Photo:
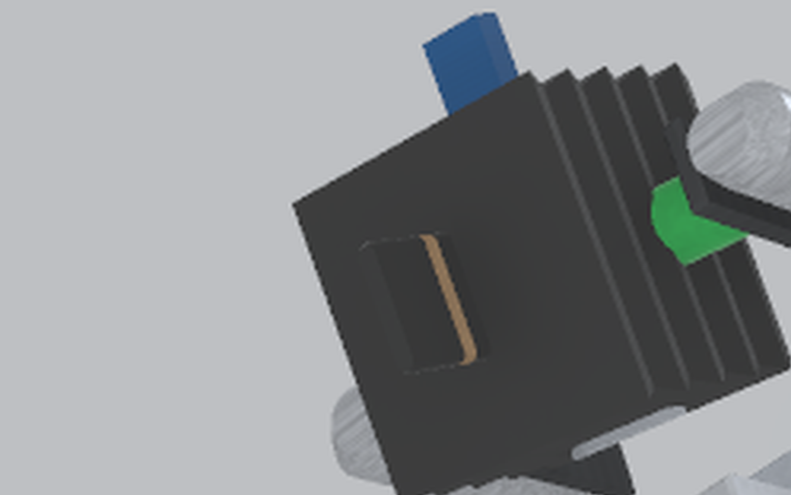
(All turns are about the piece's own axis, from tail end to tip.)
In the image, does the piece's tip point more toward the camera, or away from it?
Toward
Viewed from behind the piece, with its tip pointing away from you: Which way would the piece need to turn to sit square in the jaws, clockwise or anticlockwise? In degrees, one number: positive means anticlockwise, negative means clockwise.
-11
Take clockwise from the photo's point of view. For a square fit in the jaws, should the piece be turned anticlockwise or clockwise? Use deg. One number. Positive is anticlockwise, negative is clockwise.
11
